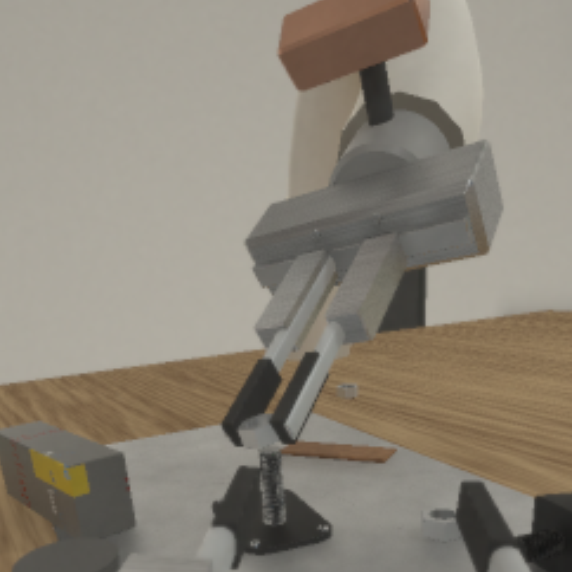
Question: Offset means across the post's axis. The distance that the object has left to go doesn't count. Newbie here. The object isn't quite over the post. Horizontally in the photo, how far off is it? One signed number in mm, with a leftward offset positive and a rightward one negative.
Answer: +1.7 mm

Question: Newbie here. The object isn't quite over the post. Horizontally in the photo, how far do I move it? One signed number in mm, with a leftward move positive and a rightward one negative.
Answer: -1.7 mm

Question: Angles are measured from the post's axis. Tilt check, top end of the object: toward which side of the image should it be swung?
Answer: Right
